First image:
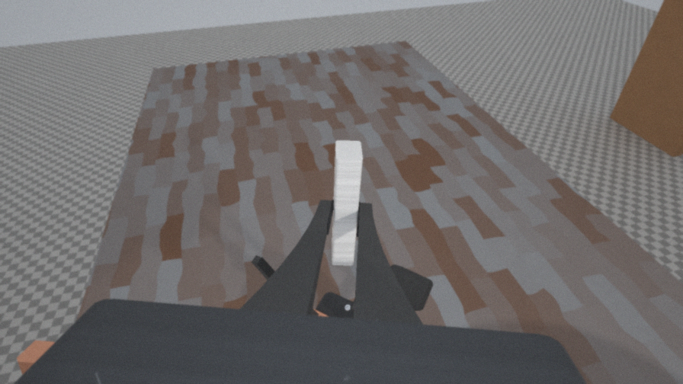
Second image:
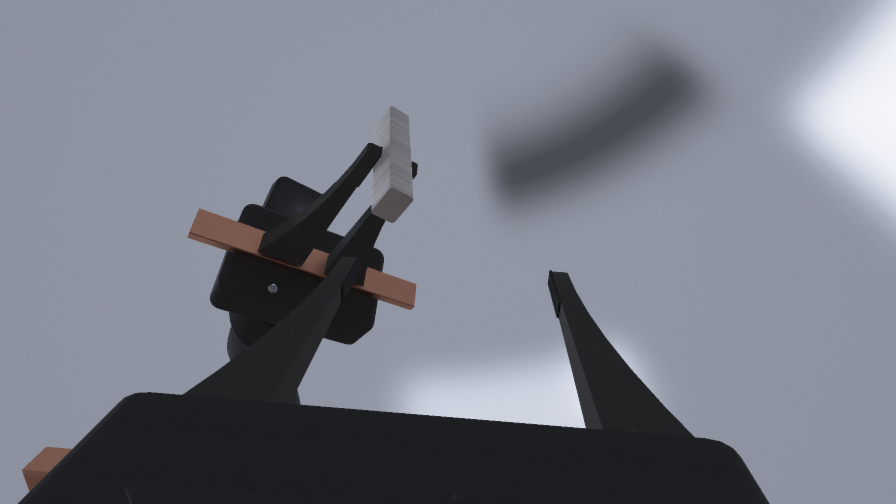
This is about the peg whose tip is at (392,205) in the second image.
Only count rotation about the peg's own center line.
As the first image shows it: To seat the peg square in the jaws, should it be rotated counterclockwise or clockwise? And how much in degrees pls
Clockwise, 6°

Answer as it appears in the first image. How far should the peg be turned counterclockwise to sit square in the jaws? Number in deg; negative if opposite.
-6

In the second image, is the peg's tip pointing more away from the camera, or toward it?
Toward

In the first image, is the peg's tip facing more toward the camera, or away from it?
Away
